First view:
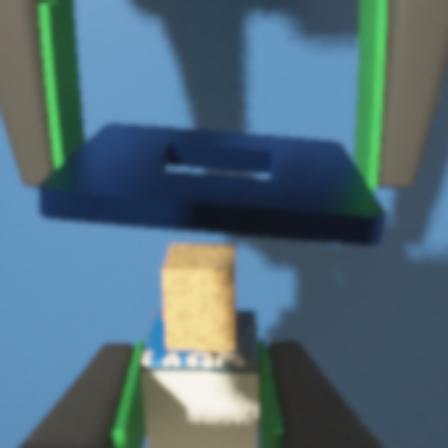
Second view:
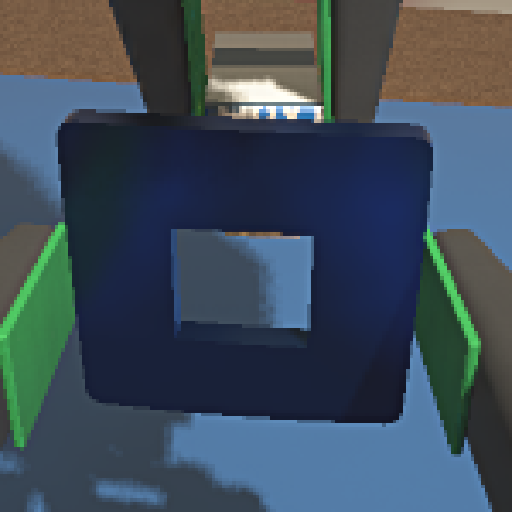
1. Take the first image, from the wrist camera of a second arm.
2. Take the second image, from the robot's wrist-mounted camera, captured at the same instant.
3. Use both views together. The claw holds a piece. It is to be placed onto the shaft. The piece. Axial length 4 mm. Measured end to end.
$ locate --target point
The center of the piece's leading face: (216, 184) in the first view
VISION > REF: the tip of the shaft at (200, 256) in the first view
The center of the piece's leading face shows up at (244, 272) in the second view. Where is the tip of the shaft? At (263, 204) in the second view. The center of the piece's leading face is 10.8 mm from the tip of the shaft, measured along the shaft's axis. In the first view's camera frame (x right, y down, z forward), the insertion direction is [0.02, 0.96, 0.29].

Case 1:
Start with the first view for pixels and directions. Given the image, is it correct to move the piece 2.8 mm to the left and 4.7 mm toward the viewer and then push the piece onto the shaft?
Not yet. Swing the piece's tail end 5° to the left, pivoting on its leading end. Then make that move, and push it straight on.
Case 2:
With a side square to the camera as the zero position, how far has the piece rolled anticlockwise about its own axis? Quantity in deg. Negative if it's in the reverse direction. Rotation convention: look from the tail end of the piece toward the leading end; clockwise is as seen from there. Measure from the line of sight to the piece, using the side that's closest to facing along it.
-1
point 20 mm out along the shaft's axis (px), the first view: (197, 136)
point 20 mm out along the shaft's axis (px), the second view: (263, 281)
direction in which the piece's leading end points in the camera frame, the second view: [0.10, -0.31, 0.95]
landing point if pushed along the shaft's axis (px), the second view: (246, 232)
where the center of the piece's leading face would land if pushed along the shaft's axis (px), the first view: (217, 245)
